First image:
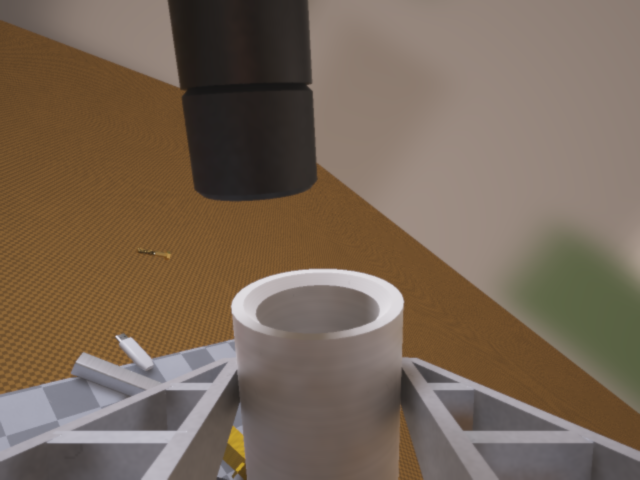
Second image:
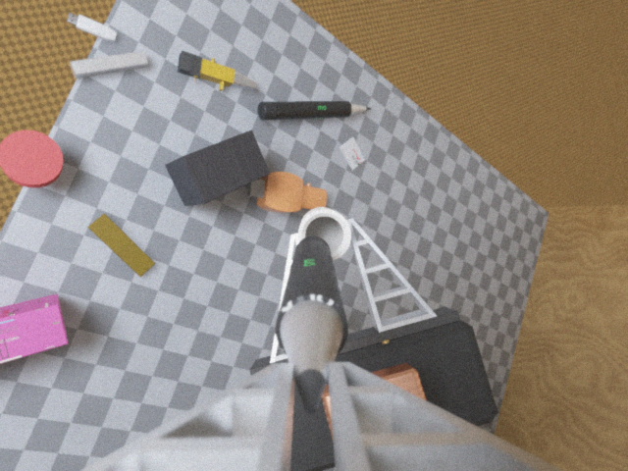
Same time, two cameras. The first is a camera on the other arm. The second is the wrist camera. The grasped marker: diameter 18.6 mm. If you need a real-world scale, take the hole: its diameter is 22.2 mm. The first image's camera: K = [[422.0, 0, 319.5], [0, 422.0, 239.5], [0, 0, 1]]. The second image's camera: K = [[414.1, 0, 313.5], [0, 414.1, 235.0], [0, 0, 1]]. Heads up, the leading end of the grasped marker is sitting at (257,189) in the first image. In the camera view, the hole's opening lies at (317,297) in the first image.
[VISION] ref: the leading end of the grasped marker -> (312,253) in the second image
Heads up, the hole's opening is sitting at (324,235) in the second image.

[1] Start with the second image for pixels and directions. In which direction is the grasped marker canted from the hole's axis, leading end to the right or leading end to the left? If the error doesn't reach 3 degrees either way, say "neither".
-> neither
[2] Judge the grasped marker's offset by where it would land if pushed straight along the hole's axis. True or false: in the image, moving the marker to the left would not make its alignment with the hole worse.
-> False
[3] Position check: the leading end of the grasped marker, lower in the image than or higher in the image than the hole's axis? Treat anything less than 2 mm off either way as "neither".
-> Lower
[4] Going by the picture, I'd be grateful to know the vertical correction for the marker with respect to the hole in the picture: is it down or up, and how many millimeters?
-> Up, 7 mm
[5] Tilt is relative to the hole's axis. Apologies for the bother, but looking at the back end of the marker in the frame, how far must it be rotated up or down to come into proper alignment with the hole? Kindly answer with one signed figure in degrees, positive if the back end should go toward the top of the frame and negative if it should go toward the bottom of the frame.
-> +2°
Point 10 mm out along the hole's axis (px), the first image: (315,244)
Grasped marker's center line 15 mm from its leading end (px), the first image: (247,85)
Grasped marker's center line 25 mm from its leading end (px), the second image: (312,262)
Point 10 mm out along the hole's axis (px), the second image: (325,237)
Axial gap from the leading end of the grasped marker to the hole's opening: 20 mm
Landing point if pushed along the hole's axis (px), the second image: (312,248)
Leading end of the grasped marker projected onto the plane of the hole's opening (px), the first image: (265,311)
